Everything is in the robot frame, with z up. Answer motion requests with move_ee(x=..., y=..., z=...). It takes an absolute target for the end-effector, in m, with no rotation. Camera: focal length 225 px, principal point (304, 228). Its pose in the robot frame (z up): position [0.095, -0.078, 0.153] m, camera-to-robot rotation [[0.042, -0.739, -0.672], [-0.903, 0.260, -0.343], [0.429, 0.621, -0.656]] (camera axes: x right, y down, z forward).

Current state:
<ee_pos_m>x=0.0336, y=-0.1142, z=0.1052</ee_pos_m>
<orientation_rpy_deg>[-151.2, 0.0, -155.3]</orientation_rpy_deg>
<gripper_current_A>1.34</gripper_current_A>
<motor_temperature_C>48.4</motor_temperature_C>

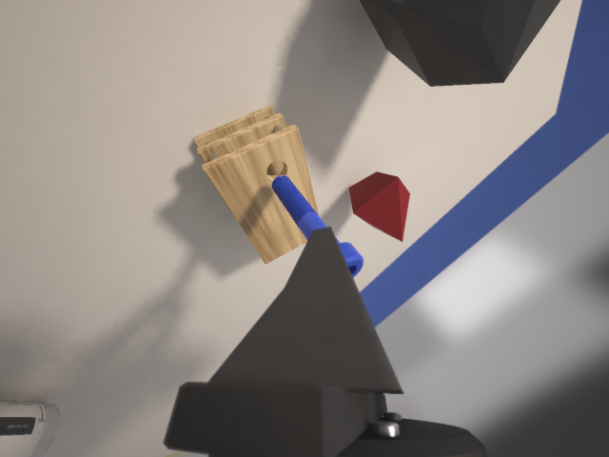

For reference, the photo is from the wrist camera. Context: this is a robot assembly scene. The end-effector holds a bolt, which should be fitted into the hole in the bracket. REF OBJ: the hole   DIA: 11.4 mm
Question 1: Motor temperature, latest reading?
48.4 C
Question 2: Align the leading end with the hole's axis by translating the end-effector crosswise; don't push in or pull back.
move_ee(x=0.0365, y=-0.1154, z=0.1052)
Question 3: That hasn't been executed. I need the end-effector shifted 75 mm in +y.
move_ee(x=0.0336, y=-0.0392, z=0.1052)
